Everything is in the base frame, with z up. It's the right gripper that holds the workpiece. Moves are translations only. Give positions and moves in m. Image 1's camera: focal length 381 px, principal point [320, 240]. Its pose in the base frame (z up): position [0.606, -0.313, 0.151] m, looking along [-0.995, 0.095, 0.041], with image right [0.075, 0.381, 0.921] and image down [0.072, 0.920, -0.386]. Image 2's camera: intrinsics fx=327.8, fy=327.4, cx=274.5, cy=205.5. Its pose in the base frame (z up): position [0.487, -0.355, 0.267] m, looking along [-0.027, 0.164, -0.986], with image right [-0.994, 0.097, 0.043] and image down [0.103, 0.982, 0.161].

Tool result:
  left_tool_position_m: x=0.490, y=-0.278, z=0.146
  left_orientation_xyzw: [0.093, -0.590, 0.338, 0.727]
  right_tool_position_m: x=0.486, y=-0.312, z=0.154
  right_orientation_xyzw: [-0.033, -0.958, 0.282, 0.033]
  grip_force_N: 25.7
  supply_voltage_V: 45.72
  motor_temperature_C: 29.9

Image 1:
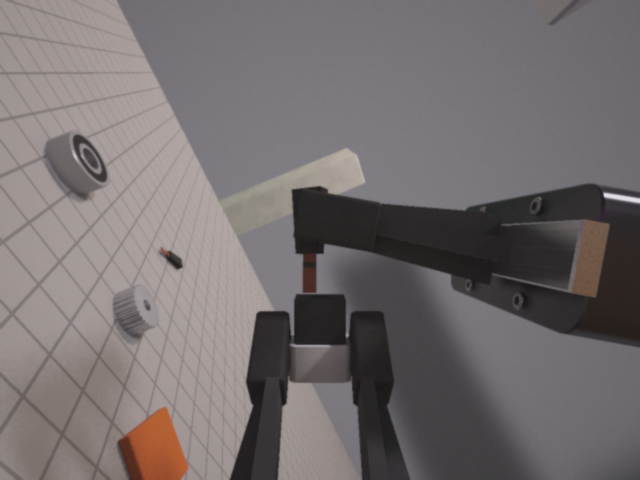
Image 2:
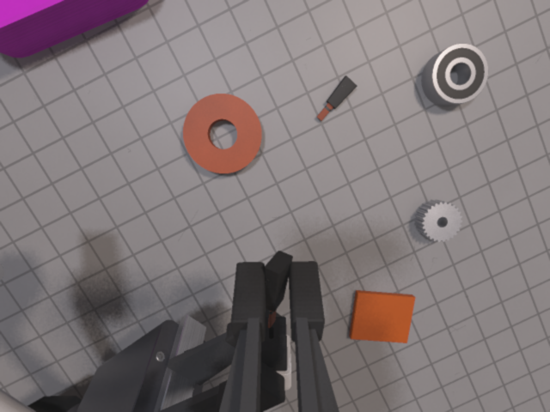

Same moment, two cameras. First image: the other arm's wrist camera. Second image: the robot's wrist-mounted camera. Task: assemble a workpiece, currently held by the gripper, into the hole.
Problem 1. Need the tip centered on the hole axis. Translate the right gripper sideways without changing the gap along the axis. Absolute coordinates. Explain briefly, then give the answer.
Now at x=0.486, y=-0.312, z=0.154
Move by x=0.000, y=0.001, z=0.003
x: 0.486 + 0.000 = 0.486
y: -0.312 + 0.001 = -0.311
z: 0.154 + 0.003 = 0.157
=> x=0.486, y=-0.311, z=0.157

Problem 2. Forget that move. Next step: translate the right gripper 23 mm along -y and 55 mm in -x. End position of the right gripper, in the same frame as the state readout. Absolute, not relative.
x=0.431, y=-0.335, z=0.154
